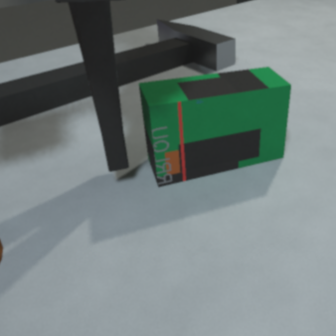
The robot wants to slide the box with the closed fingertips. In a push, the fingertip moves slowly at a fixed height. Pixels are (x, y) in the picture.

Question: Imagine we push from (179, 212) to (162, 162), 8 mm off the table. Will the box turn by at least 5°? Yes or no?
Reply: Yes
